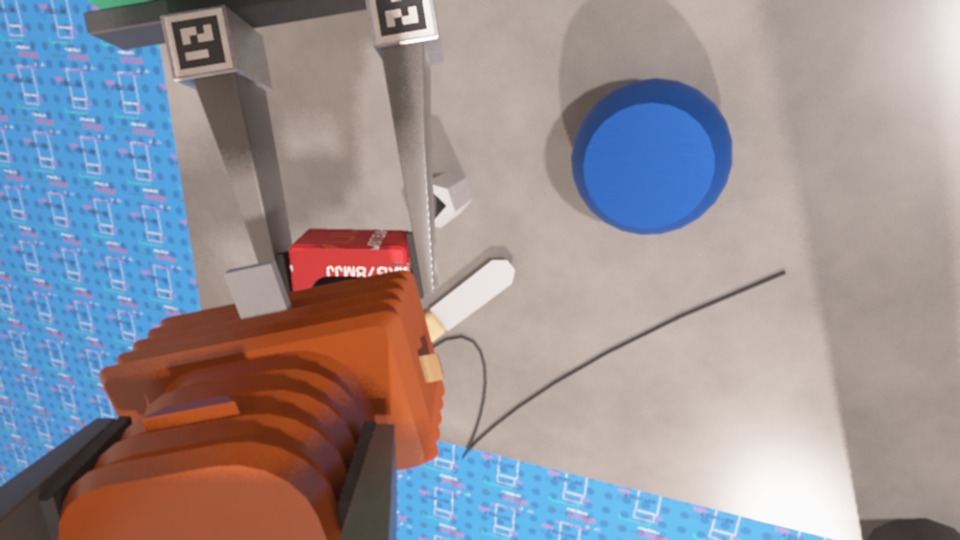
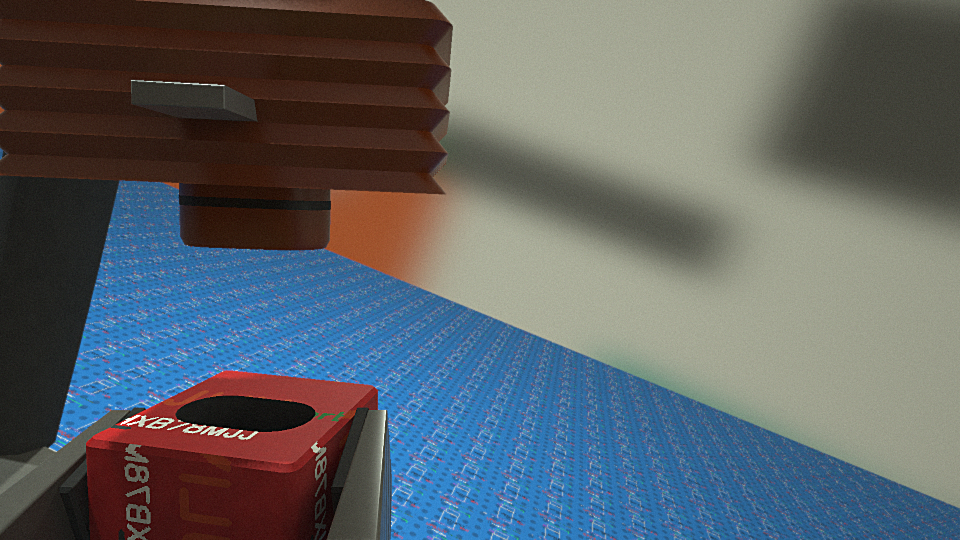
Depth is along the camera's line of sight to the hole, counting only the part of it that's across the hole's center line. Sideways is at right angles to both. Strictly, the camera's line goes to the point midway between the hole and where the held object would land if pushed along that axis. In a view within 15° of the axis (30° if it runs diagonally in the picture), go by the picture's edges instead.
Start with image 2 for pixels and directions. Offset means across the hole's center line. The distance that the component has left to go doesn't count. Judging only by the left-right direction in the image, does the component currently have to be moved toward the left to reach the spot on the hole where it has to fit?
Yes

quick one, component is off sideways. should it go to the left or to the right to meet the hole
to the left

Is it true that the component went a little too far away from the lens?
No
